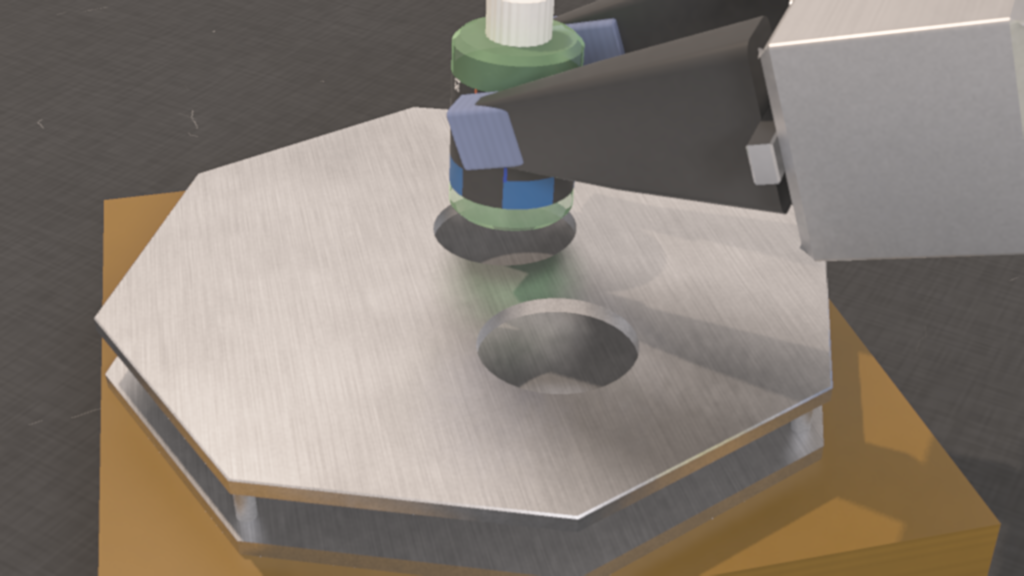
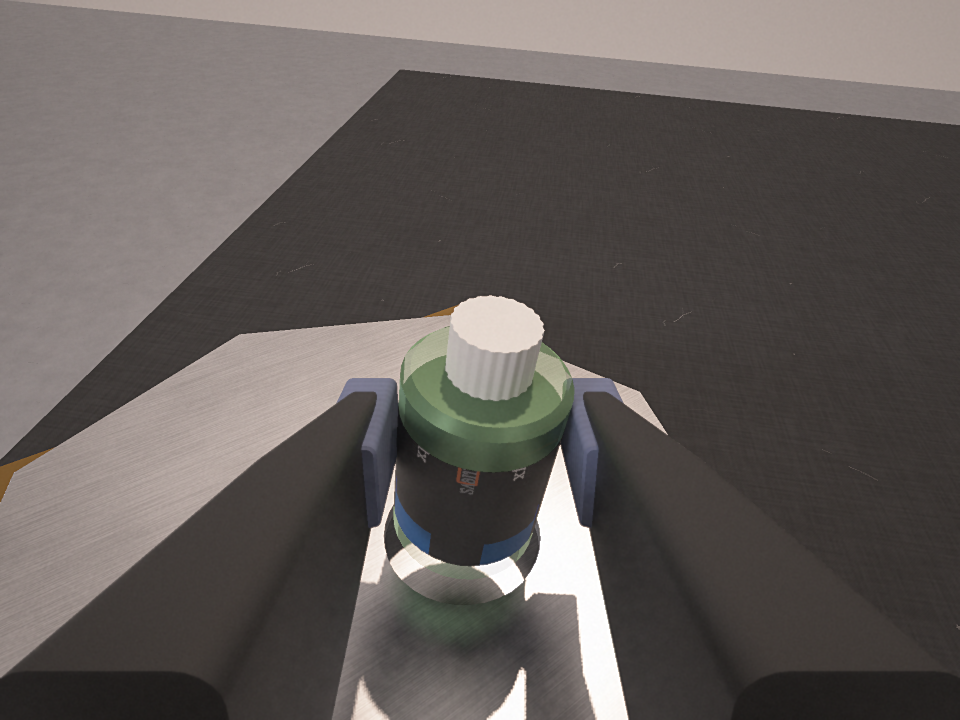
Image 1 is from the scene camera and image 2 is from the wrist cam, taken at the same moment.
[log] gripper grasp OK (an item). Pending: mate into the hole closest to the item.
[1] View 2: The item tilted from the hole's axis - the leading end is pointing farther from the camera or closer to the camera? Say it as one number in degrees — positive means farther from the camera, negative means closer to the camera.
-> 1
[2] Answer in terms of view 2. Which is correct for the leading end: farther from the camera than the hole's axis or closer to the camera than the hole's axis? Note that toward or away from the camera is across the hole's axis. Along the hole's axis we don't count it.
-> Closer
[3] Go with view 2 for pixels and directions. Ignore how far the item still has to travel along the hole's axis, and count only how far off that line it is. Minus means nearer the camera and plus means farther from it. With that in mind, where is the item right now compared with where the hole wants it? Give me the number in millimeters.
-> -1.9 mm
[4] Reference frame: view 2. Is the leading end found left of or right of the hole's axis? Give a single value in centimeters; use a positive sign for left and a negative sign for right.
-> 0.01
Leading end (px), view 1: (510, 204)
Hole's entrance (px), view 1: (505, 226)
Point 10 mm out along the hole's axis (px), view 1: (504, 197)
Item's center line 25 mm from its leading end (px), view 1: (514, 125)
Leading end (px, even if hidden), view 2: (463, 519)
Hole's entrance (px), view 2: (462, 531)
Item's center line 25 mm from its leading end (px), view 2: (474, 455)
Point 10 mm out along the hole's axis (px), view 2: (464, 508)
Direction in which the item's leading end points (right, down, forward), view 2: [-0.12, 0.76, 0.64]
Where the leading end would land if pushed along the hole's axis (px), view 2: (462, 537)
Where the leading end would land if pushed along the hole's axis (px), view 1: (510, 228)
